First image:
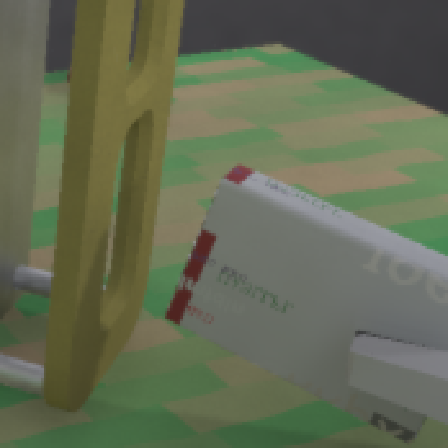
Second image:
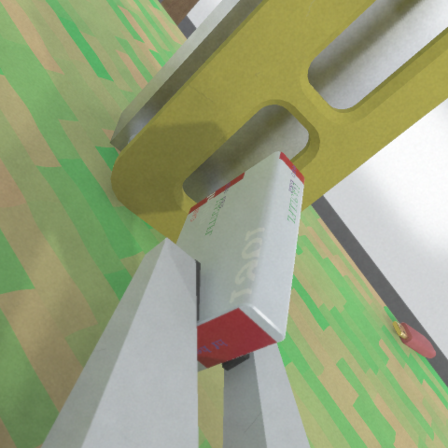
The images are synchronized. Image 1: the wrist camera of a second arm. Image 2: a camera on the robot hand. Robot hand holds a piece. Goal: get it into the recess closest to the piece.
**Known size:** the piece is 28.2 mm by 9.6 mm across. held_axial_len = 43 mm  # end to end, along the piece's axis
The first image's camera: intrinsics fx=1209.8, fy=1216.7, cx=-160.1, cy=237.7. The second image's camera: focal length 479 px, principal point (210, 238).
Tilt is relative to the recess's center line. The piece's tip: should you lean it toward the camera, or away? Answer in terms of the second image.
away

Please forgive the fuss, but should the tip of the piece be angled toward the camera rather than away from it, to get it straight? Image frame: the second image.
No

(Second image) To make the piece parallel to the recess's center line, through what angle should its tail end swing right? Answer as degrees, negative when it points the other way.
12.8

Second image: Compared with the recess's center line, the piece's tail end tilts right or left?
left

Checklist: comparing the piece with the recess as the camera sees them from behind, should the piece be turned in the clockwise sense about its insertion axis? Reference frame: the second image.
No

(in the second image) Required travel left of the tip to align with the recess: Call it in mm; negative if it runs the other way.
-0.7

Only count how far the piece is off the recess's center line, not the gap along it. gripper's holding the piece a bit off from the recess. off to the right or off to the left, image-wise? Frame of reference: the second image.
to the left

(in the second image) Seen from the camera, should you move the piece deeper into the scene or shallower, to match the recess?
Deeper

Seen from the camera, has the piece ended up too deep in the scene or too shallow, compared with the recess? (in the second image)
Too shallow
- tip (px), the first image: (200, 241)
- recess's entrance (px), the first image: (127, 222)
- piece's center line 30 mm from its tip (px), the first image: (374, 325)
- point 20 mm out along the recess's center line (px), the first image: (243, 248)
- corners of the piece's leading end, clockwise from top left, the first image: (221, 176), (240, 161), (181, 300), (161, 320)
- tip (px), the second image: (244, 195)
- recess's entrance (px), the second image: (244, 170)
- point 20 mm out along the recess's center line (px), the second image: (249, 214)
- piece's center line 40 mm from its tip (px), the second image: (205, 334)
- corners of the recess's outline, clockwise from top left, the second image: (173, 193), (275, 99), (319, 145), (218, 229)
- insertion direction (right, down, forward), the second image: [0.00, -0.59, 0.81]
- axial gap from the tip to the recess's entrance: 13.1 mm
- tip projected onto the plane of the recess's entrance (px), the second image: (241, 168)
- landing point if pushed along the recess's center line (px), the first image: (125, 225)

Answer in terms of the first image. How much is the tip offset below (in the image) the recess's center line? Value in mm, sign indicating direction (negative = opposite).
0.5

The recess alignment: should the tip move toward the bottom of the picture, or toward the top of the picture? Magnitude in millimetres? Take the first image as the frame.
up, 0.5 mm
